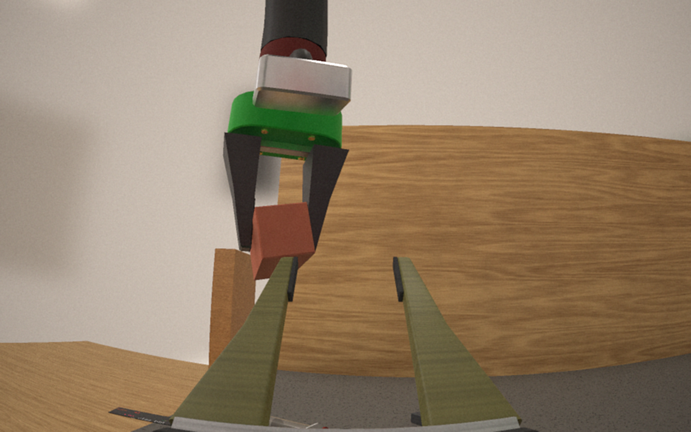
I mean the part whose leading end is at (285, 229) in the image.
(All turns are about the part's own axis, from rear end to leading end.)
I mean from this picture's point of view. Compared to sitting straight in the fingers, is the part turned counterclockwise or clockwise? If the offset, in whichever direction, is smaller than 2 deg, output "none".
Counterclockwise
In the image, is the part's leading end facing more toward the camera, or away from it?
Toward
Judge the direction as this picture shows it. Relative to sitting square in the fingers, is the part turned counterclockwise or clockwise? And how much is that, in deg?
12 deg counterclockwise
